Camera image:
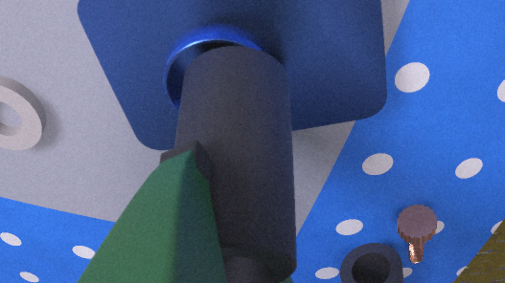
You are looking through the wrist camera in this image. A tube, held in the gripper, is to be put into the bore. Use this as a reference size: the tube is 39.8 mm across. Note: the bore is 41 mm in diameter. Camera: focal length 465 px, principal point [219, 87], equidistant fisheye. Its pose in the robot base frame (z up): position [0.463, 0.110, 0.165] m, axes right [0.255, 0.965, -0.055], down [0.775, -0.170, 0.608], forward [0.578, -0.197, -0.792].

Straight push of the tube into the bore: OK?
No. Tilt the tube's rear end 11° toward the viewer, pivoting on its tip. Shift the tube 7 mm to the left and 5 mm away from the viewer. Then guide it straight in.
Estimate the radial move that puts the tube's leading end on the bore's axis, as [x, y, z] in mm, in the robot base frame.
[2.5, -7.9, 0.0]
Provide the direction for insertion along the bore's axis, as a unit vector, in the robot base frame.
[0.00, 0.00, -1.00]
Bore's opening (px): [218, 86]
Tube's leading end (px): [236, 84]
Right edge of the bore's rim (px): [270, 90]
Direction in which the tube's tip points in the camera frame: [0.05, -0.75, 0.66]
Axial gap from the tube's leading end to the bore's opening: 4 mm
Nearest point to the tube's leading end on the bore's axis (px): [217, 93]
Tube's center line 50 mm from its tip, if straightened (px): [231, 185]
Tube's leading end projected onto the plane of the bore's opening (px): [236, 78]
